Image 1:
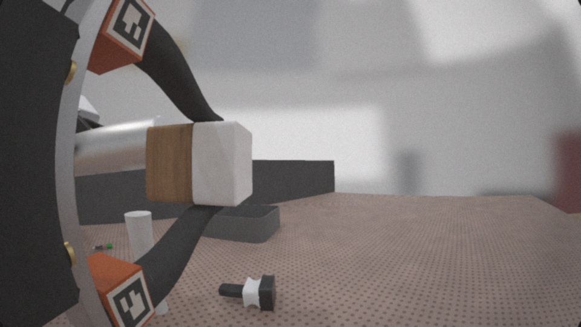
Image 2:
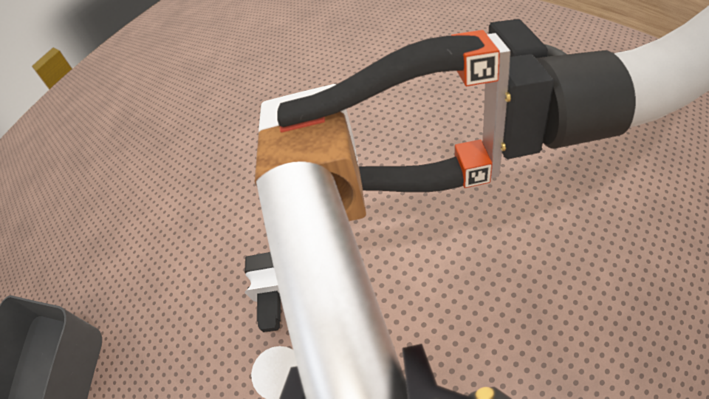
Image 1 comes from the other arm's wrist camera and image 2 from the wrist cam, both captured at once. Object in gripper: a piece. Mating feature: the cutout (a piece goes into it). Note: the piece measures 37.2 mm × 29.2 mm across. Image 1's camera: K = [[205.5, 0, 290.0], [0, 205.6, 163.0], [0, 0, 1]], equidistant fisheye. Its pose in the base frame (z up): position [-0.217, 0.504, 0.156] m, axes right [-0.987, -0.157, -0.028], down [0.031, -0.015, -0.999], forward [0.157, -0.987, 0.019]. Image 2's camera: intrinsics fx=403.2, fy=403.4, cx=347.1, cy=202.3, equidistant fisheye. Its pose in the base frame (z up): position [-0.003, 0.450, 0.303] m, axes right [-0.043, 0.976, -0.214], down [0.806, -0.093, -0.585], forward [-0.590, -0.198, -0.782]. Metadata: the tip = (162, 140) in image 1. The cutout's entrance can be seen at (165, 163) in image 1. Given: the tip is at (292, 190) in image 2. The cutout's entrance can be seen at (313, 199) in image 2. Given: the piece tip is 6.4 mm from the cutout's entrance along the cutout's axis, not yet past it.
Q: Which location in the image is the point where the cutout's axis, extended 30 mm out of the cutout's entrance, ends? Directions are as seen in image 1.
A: (134, 163)
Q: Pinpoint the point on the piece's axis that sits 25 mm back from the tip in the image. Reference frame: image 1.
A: (135, 144)
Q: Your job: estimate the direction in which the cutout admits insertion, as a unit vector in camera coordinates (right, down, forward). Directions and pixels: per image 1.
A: [1.00, 0.00, -0.01]
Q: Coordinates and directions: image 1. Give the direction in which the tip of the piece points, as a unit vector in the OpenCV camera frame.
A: [0.98, -0.09, 0.17]
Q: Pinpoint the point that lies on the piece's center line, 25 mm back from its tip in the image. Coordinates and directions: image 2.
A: (305, 238)
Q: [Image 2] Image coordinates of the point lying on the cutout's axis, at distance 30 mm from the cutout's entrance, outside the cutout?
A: (317, 254)
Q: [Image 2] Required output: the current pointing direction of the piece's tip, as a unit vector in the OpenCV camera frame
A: [-0.28, -0.77, 0.57]
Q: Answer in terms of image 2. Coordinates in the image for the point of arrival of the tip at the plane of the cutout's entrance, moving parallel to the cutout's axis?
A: (291, 179)
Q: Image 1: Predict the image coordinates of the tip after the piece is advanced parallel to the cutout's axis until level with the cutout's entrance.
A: (169, 140)
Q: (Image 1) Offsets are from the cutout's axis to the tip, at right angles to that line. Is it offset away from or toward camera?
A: Away
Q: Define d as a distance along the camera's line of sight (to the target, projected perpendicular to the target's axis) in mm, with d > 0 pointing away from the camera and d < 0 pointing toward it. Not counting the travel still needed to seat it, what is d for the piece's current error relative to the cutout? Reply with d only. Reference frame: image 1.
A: 7
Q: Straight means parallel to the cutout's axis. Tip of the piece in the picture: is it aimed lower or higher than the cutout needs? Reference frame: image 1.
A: higher
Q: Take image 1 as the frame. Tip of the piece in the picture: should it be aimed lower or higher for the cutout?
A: lower
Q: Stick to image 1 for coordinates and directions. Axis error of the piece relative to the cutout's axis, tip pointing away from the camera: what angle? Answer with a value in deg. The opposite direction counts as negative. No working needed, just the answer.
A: +10.2
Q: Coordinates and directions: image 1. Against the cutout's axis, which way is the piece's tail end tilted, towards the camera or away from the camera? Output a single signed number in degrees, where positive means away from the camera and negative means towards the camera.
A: -10.2
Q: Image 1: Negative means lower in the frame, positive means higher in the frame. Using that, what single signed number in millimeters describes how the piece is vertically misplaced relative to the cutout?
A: +16 mm
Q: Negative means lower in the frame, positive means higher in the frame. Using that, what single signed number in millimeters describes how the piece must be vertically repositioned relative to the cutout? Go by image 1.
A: -16 mm
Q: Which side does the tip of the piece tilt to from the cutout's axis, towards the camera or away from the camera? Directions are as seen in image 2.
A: towards
